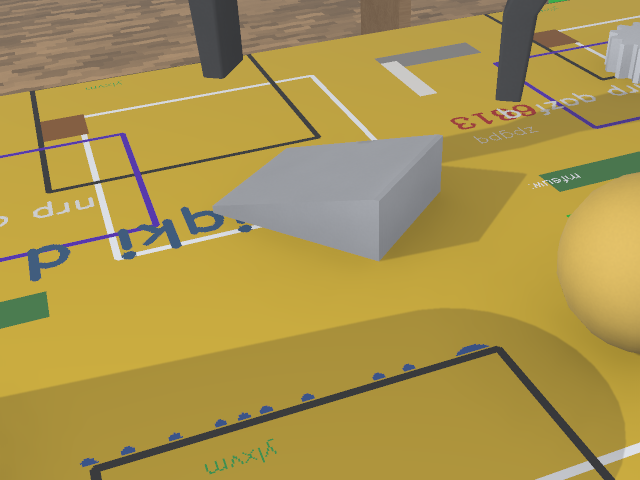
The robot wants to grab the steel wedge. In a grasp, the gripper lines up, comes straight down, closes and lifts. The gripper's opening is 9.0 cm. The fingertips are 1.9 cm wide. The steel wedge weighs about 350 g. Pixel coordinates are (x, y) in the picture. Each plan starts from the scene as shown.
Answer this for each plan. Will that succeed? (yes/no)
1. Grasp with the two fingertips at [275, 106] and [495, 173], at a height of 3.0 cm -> no
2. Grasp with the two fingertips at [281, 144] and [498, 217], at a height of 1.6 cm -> no
